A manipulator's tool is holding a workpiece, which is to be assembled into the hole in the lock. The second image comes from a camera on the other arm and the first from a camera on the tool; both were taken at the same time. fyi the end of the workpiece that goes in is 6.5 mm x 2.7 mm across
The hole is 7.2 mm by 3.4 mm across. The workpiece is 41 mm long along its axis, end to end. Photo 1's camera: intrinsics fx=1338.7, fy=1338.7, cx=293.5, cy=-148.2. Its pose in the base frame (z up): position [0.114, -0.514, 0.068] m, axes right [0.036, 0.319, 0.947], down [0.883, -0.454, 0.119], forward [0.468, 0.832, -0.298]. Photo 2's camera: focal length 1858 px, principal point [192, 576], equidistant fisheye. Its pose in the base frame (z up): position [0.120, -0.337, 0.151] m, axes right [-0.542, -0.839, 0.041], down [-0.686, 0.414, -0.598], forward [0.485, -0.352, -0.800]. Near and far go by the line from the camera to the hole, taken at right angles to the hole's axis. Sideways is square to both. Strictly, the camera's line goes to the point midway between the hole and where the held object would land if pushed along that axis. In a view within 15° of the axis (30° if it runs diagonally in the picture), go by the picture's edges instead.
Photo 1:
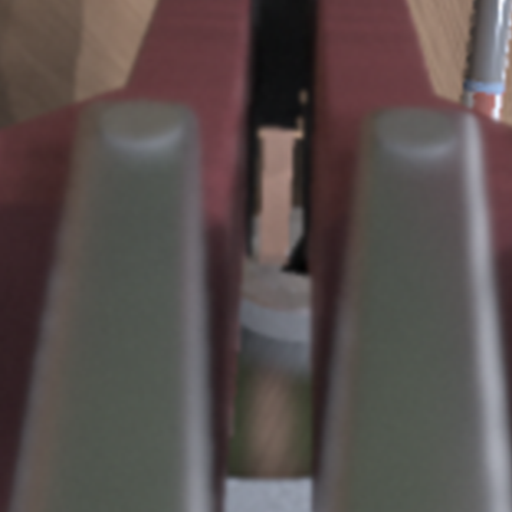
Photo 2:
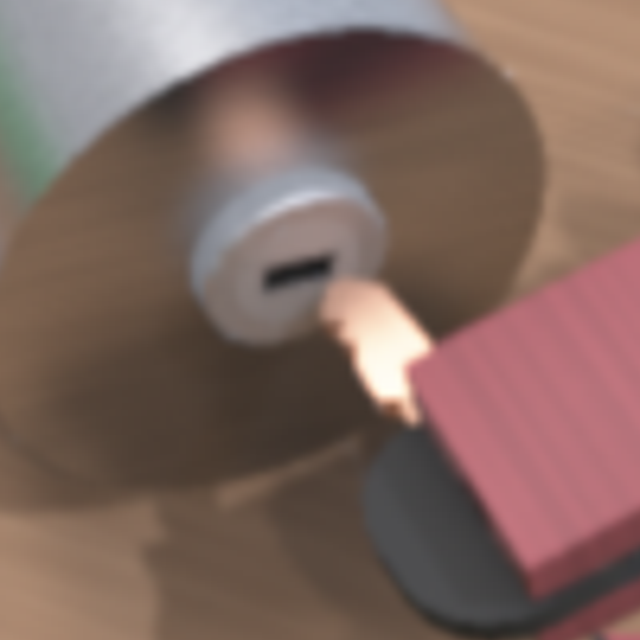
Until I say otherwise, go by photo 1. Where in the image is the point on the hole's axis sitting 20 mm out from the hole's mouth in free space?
[311, 82]
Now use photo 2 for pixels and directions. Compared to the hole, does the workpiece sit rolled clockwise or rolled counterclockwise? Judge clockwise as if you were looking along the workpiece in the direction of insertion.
counterclockwise
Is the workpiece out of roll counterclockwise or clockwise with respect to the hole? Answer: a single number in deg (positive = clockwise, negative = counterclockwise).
-18
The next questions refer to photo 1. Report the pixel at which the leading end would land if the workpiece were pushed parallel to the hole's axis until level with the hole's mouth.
[273, 270]
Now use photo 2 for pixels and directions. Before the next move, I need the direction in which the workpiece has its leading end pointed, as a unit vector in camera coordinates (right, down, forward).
[-0.43, -0.71, 0.56]
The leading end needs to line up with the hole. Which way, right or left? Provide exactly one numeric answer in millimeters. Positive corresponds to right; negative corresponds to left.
-2.1
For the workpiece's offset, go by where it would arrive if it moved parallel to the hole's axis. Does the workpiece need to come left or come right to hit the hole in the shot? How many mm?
Left, 2.1 mm
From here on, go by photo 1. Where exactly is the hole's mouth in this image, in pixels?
[306, 255]
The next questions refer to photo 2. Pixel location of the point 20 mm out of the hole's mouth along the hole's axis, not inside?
[392, 424]
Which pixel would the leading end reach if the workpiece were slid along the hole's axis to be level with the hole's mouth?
[331, 281]
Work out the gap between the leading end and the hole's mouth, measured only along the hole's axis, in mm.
1.5 mm
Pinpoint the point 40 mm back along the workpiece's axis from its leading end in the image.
[570, 598]
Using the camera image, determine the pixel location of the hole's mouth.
[298, 271]
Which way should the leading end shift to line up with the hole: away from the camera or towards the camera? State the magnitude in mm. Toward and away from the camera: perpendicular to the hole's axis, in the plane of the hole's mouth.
towards, 3.7 mm
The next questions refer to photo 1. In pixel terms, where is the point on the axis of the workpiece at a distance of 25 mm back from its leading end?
[282, 42]
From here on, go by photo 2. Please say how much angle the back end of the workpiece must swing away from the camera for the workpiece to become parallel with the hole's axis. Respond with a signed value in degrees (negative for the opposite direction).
0
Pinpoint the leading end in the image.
[337, 291]
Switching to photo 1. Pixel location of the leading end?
[273, 257]
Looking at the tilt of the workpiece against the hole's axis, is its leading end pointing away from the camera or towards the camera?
away
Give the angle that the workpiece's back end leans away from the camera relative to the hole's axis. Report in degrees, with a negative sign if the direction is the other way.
-4
